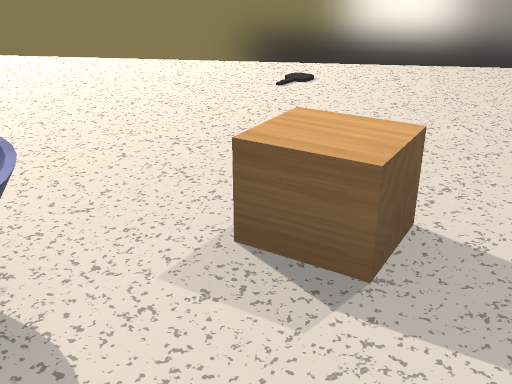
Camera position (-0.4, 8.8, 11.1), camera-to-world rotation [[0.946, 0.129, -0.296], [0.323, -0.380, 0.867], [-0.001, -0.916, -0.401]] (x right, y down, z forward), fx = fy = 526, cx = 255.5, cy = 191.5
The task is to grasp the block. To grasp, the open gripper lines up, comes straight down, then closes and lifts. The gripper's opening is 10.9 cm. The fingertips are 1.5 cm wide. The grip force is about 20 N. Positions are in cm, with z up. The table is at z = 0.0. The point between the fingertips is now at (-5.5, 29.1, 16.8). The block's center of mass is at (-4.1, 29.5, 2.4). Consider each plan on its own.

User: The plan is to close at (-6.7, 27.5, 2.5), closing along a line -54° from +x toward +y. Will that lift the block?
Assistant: No

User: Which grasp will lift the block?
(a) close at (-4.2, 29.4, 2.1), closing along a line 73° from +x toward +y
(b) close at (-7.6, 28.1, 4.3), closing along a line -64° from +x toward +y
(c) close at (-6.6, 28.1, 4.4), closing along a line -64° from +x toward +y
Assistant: (a)

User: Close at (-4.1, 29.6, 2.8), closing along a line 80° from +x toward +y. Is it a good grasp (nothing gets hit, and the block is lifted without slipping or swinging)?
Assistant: Yes

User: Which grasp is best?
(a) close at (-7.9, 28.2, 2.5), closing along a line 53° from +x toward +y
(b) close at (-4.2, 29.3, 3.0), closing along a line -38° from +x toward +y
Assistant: (b)

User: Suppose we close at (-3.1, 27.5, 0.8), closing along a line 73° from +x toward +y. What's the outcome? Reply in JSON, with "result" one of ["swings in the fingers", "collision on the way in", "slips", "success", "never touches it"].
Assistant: {"result": "success"}

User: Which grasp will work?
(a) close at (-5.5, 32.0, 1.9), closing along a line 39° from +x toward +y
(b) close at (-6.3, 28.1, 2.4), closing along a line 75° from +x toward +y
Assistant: (b)
